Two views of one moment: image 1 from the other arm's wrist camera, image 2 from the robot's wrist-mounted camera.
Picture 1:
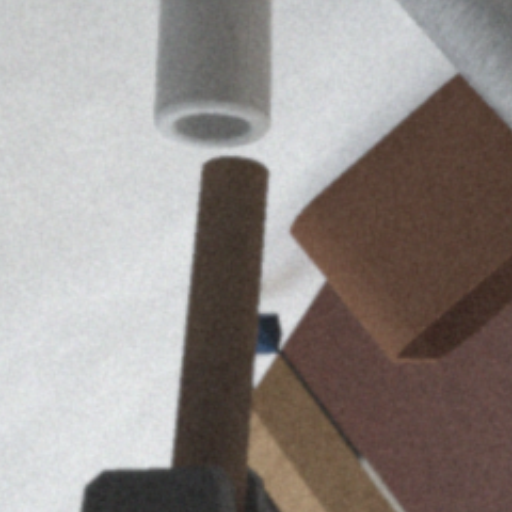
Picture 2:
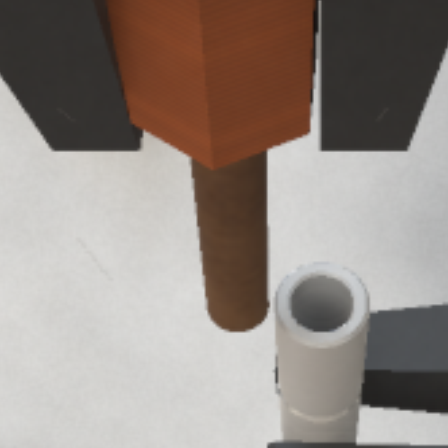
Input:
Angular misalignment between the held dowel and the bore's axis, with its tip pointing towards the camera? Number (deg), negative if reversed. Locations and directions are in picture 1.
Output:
-1
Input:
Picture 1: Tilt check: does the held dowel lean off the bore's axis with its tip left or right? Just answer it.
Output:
right
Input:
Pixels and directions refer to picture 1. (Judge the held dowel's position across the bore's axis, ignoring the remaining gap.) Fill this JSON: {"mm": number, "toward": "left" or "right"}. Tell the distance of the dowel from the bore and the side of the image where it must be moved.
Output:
{"mm": 2.1, "toward": "left"}
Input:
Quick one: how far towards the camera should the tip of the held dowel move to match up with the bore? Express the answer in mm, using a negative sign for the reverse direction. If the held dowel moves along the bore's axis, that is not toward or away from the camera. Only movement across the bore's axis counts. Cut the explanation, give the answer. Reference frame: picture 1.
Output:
8.0
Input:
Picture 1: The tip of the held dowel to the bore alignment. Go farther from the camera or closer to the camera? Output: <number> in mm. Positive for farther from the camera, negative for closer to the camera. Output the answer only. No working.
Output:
-8.0
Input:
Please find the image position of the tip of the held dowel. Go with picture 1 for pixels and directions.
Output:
(235, 166)
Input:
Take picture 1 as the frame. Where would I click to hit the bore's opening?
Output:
(212, 129)
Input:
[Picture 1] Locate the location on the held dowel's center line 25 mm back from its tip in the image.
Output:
(209, 457)
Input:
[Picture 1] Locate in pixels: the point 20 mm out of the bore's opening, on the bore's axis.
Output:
(205, 380)
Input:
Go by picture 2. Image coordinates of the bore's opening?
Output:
(321, 302)
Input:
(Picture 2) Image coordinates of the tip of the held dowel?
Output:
(238, 307)
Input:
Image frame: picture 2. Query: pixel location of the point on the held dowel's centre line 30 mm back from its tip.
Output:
(223, 86)
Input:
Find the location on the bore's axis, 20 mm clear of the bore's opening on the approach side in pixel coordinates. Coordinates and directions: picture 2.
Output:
(324, 182)
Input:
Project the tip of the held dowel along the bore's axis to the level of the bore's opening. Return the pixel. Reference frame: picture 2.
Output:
(238, 308)
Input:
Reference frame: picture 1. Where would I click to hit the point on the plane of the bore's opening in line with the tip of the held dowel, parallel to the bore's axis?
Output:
(236, 163)
